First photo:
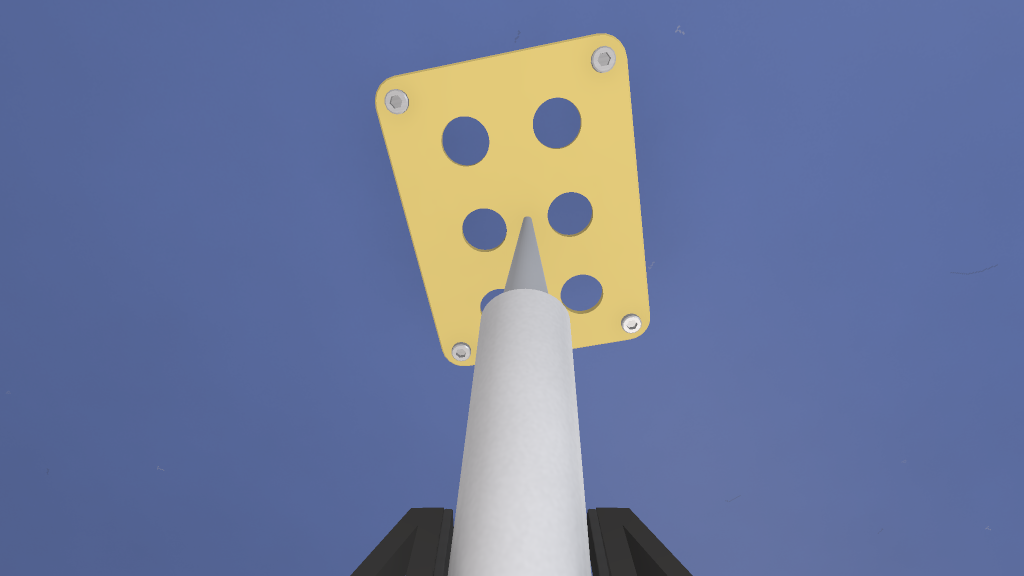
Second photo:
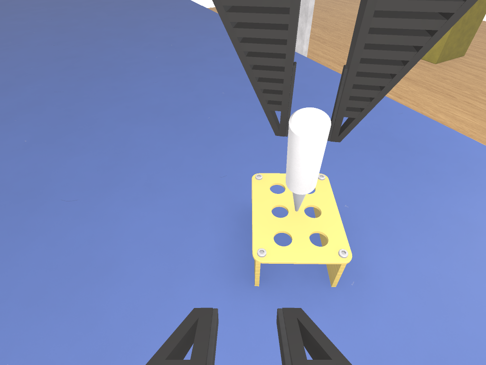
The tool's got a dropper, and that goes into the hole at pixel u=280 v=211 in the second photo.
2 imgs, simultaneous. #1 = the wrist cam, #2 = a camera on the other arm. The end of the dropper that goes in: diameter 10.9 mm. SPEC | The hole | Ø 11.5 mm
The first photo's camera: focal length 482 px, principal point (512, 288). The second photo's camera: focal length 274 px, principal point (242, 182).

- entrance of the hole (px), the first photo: (484, 230)
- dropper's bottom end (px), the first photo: (527, 220)
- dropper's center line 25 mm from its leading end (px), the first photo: (526, 281)
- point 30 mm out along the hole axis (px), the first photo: (476, 270)
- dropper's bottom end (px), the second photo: (296, 209)
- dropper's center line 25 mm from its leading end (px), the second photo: (299, 192)
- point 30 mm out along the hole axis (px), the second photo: (284, 178)
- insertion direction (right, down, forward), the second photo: [0.01, 0.73, 0.68]
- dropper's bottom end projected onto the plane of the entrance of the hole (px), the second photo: (296, 210)
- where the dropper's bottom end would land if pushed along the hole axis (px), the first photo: (527, 219)

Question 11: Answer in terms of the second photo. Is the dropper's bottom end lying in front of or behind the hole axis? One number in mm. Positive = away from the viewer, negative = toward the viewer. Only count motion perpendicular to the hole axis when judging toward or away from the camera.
3.2

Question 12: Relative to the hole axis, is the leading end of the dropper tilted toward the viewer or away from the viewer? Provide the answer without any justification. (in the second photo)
away

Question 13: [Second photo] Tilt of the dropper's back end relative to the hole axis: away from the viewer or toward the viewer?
toward

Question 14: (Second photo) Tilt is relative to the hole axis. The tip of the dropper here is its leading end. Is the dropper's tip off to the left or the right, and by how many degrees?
The right, 2°

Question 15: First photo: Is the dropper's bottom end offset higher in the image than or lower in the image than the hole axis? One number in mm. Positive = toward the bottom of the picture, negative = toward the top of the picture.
-2.9

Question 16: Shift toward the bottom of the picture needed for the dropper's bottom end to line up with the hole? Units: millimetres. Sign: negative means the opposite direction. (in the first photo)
2.9
